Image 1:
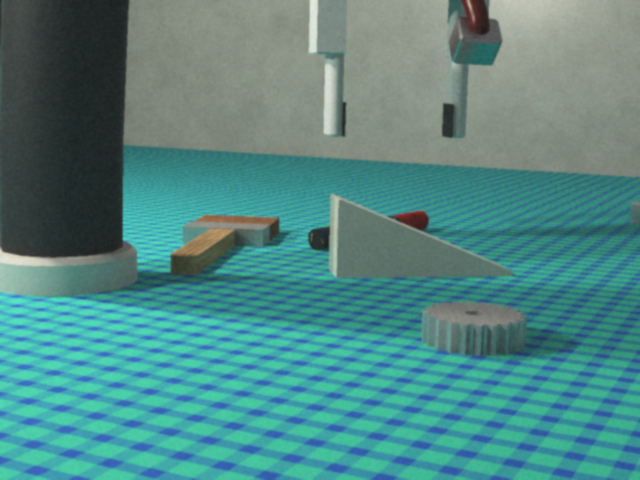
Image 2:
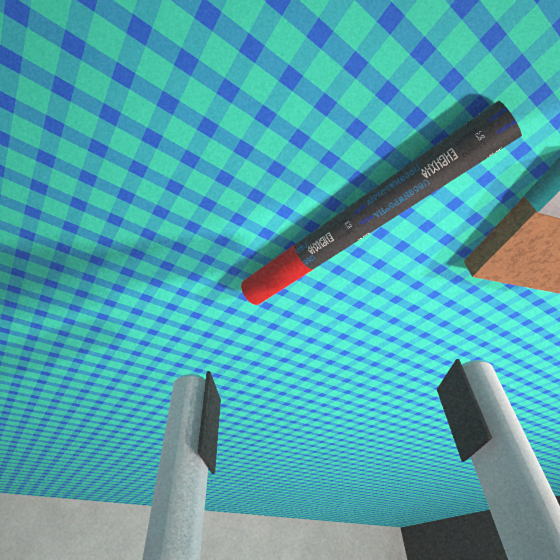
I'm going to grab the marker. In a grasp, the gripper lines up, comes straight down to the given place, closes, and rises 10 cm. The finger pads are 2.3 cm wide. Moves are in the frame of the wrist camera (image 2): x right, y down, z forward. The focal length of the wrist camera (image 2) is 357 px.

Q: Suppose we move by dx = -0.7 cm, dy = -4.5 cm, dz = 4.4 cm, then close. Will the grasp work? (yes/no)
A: no

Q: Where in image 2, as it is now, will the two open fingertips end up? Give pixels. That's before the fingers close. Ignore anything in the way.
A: (218, 266) and (390, 258)

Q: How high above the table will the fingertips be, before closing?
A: 1.6 cm

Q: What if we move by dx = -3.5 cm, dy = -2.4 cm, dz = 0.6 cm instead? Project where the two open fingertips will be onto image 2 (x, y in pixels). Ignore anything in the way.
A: (126, 318) and (345, 307)

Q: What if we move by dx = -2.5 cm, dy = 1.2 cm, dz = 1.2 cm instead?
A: (159, 407) and (369, 396)
